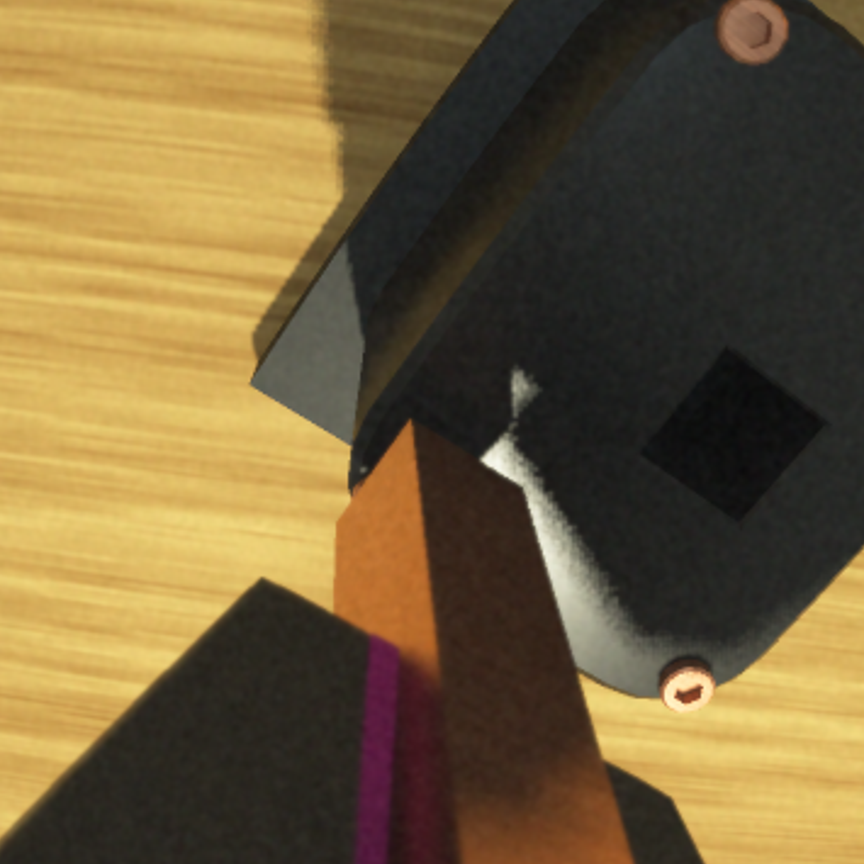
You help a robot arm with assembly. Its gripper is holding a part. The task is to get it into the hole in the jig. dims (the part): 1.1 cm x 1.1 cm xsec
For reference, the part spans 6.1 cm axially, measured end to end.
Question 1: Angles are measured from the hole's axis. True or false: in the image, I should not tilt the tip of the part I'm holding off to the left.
True
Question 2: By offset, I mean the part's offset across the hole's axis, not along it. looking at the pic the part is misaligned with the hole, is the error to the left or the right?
to the left
